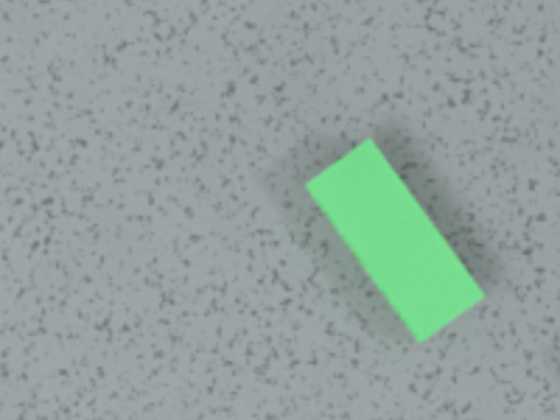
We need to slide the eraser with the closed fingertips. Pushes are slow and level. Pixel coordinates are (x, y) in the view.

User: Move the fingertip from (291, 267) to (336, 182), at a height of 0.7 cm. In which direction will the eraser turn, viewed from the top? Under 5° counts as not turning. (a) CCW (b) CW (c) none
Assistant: b
